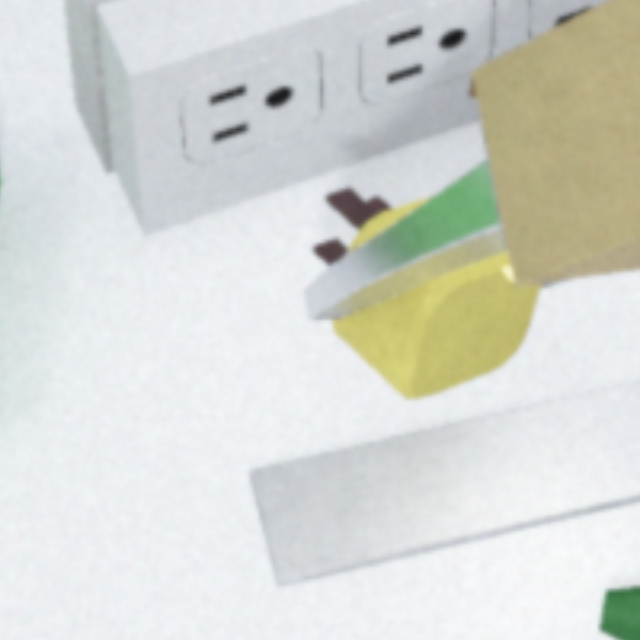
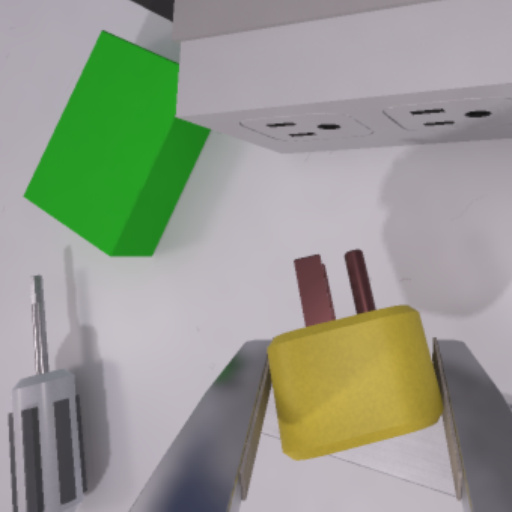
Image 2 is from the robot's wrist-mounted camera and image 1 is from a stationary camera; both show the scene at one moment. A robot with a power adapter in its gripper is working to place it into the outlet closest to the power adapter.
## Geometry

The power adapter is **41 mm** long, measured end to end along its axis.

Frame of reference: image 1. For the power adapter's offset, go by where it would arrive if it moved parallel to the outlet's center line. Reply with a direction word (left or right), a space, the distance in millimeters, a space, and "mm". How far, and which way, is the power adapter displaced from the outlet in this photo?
right 7.8 mm

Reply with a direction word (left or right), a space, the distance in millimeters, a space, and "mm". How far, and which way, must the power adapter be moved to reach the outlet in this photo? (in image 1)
left 7.8 mm

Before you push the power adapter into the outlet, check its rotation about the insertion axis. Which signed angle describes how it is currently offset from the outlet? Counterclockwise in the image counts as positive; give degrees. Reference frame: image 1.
-20.0°

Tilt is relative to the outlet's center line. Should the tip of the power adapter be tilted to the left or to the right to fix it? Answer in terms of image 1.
The tip should be tilted to the right.

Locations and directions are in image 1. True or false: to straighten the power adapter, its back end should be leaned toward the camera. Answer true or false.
false
